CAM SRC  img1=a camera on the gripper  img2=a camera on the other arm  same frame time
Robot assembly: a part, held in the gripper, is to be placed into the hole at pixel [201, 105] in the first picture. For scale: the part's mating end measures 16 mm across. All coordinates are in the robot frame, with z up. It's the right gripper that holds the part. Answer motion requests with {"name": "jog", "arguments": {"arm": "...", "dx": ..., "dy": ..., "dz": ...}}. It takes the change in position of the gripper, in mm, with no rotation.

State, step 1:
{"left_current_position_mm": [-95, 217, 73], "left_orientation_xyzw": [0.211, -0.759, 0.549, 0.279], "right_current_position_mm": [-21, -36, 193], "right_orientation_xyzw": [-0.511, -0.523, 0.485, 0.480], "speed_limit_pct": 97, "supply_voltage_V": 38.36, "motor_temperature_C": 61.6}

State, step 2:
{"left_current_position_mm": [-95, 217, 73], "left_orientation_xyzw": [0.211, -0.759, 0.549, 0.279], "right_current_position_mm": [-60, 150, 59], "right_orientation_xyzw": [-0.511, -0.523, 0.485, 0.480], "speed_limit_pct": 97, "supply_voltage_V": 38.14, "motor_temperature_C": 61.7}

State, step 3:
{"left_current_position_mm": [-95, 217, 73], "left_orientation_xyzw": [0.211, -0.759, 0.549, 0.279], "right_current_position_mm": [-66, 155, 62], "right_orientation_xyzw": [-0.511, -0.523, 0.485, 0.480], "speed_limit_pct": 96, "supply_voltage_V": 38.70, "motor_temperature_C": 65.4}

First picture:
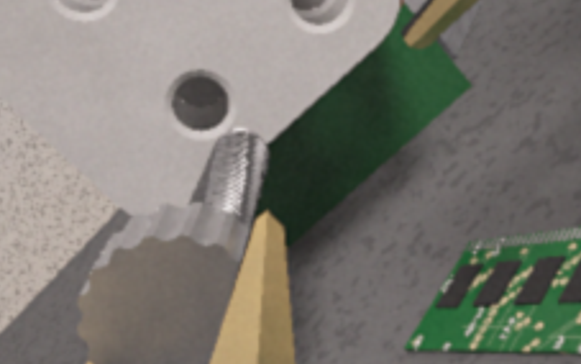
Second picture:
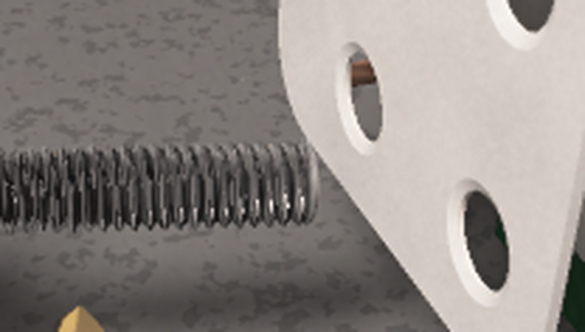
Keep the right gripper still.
{"name": "jog", "arguments": {"arm": "right", "dx": 0, "dy": 0, "dz": 0}}
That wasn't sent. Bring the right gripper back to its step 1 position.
{"name": "jog", "arguments": {"arm": "right", "dx": 45, "dy": -191, "dz": 131}}
